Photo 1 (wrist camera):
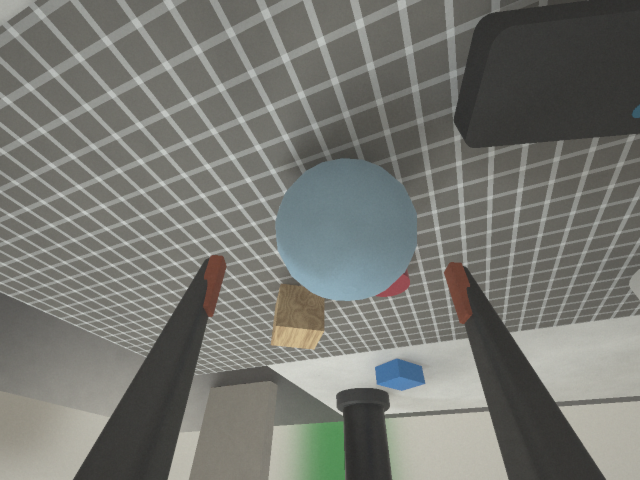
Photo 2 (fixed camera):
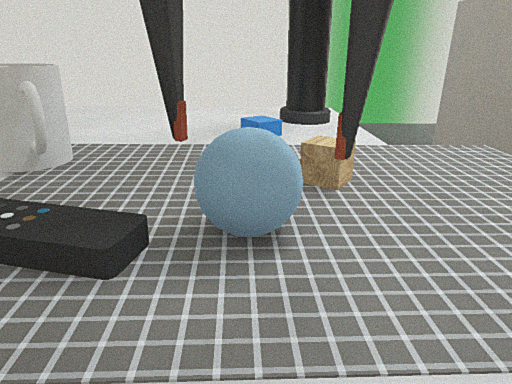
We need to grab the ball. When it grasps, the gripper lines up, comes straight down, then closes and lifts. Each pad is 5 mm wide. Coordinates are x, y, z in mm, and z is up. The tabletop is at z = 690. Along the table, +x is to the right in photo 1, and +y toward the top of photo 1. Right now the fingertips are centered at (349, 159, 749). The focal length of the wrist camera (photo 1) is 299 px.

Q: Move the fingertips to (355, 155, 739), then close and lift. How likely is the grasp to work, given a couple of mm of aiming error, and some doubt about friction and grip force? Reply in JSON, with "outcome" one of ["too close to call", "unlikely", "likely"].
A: {"outcome": "too close to call"}

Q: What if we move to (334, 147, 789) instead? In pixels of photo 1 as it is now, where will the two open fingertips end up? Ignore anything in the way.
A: (172, 359) and (425, 365)

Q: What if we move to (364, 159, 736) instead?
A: (264, 239) and (471, 245)

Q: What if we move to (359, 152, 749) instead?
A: (251, 270) and (463, 276)

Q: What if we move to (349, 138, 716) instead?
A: (246, 236) and (419, 241)
